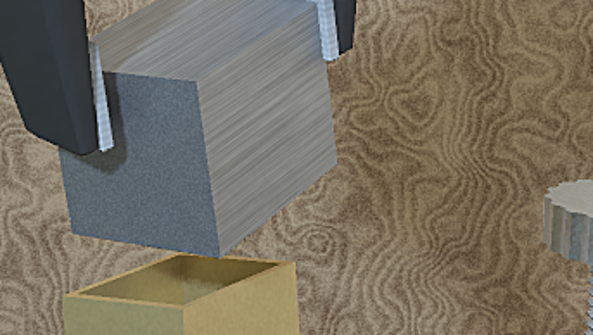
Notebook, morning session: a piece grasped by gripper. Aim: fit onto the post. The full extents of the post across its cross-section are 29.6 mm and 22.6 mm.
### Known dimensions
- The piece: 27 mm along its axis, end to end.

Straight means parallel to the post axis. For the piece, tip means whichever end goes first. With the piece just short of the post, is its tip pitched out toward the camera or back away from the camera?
Back away from the camera
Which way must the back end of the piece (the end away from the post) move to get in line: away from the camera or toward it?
Away from the camera
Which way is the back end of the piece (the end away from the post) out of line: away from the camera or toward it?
Toward it
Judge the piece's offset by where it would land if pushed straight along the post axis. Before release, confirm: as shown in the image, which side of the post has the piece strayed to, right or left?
Right
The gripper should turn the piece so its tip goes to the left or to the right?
So the tip goes to the left.
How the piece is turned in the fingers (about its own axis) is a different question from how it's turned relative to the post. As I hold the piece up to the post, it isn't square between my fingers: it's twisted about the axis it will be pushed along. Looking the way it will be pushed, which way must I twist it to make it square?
Clockwise
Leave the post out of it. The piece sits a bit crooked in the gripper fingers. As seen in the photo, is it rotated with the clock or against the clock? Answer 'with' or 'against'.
against
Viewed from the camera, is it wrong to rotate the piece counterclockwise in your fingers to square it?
Yes
